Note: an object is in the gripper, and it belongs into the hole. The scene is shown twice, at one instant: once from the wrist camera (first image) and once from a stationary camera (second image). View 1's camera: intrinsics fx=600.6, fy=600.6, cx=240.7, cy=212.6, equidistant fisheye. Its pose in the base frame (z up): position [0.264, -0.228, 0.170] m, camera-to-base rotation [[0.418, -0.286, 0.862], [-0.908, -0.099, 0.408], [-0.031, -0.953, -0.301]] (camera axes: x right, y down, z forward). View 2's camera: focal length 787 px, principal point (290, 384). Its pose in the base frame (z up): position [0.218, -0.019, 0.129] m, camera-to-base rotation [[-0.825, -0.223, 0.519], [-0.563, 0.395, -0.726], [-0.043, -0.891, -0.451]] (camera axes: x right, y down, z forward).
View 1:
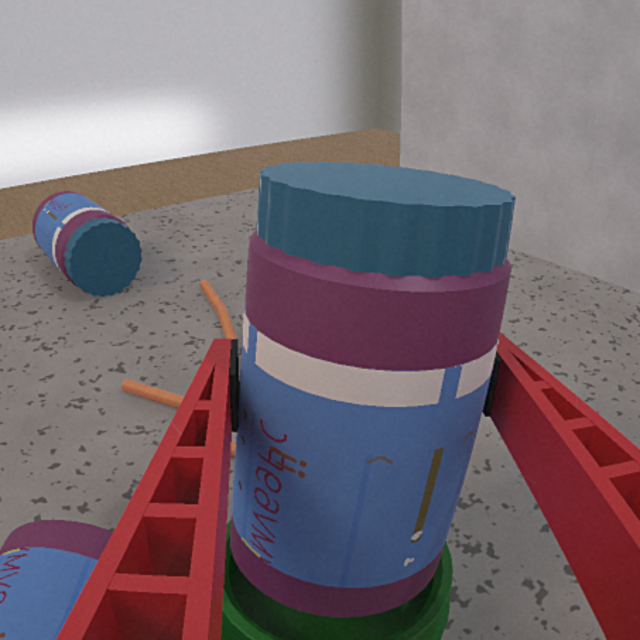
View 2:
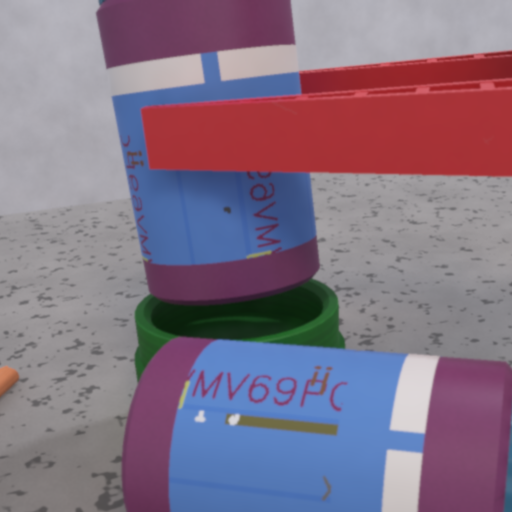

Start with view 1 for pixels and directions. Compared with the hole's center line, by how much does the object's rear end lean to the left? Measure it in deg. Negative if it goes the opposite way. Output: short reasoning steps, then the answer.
Bottom at (334, 544)
50 mm back along its center line: (363, 379)
If it were straight, that would be at (347, 391)
The difference has a component of 15.4 px to the right
At about 4.6 px/mm, that's 15.4 / 4.6 = 3.3 mm
Its rear end leans asin(3.3 / 50) = 4° that way, so its bottom points to the left
Final answer: -4
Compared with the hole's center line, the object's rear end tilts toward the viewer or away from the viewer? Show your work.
Bottom at (334, 544)
50 mm back along its center line: (363, 379)
If it were straight, that would be at (347, 391)
The difference has a component of 13.9 px away from the viewer
At about 2.55 px/mm, that's 13.9 / 2.55 = 5.5 mm
Its rear end leans asin(5.5 / 50) = 6° that way, so its bottom points toward the viewer
Final answer: away
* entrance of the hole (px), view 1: (332, 560)
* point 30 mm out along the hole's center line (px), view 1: (339, 482)
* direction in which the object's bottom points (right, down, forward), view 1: [-0.06, 0.98, 0.21]
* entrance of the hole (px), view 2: (236, 302)
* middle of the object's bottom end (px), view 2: (235, 282)
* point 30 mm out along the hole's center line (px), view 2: (229, 209)
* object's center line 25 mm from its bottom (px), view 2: (223, 202)
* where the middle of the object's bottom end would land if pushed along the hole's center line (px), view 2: (237, 302)
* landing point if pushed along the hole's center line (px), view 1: (333, 561)
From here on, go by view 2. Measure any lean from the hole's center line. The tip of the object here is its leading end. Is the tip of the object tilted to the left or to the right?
The tip is tilted to the right.
